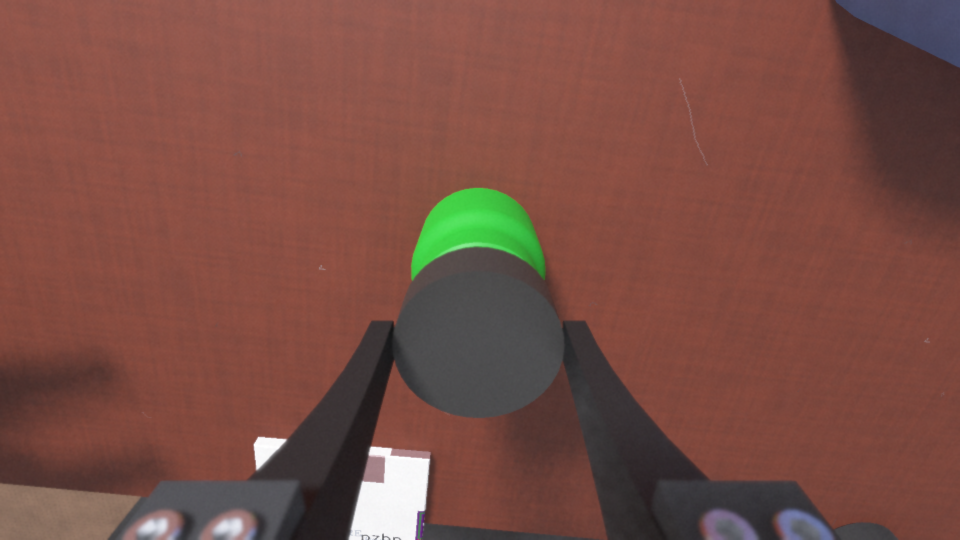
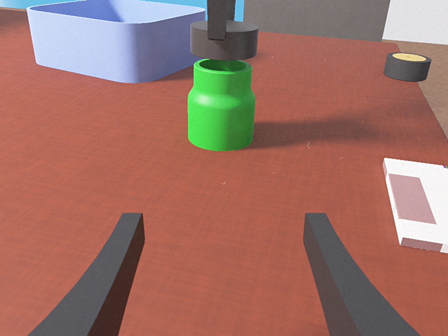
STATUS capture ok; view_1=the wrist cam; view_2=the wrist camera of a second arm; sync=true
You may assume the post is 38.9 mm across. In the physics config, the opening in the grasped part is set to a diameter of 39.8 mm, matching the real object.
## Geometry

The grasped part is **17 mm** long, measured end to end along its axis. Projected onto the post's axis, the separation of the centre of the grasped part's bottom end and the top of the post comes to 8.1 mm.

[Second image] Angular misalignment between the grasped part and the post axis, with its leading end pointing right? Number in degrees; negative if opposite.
0
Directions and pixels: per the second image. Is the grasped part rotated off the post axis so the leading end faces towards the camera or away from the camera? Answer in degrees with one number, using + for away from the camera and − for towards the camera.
0
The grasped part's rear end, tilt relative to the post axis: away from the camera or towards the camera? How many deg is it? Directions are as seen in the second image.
0°
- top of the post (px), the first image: [478, 304]
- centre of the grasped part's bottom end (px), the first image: [478, 317]
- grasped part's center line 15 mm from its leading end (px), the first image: [478, 346]
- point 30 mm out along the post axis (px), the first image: [478, 361]
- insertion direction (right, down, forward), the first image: [0.00, -0.39, 0.92]
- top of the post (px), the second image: [223, 64]
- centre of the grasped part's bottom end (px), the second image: [223, 52]
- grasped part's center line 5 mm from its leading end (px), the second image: [223, 44]
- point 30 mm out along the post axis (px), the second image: [224, 17]
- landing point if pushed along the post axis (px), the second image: [223, 64]
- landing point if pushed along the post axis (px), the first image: [478, 304]
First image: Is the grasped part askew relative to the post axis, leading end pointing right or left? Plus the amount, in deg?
0°
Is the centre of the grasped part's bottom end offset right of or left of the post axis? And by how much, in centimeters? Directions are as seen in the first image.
0.00 cm
